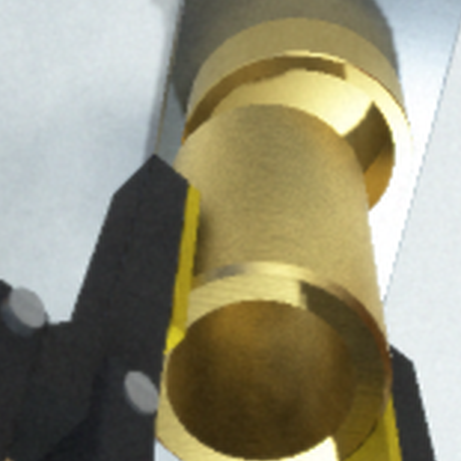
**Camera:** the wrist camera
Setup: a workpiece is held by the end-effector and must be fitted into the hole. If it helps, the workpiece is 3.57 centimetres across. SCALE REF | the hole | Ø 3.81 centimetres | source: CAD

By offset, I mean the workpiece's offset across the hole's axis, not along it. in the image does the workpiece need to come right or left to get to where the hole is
right
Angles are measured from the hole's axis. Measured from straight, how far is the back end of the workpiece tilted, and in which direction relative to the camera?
5°, toward the camera
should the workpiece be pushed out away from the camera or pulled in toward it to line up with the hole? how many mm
pushed out away from the camera, 1.2 mm
